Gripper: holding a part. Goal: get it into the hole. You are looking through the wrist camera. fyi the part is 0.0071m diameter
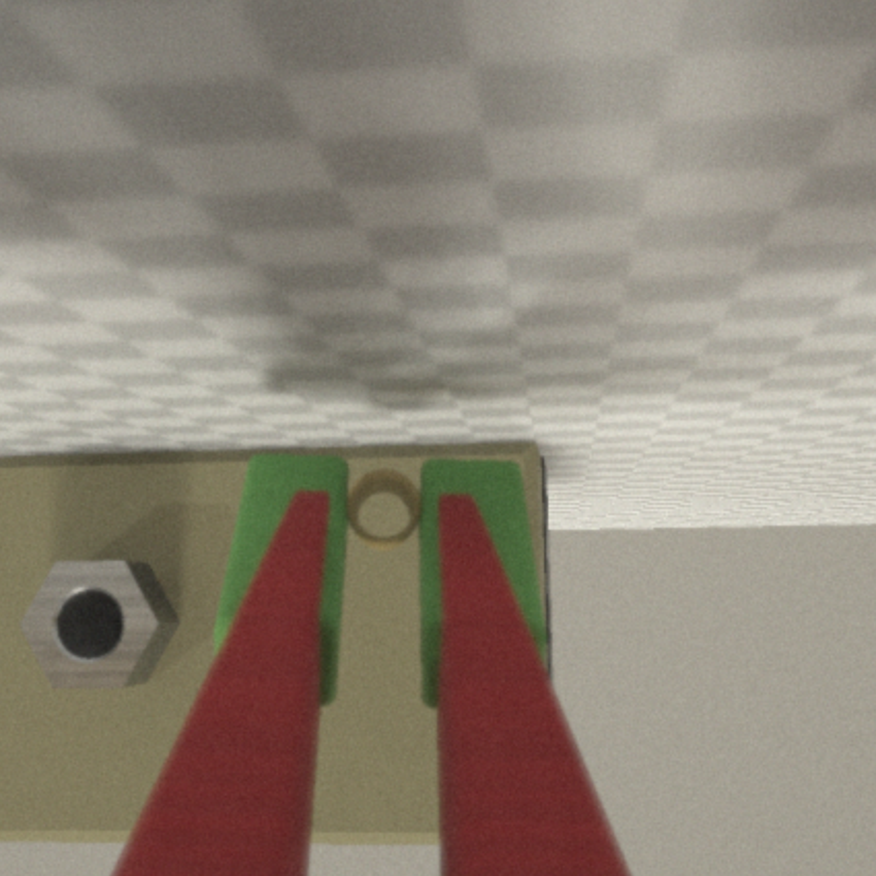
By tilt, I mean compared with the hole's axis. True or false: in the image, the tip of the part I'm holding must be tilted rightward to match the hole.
True

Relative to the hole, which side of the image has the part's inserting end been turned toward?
Left

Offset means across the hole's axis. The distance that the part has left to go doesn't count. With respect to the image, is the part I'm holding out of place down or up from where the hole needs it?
up

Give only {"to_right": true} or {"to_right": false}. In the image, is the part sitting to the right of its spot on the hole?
{"to_right": true}
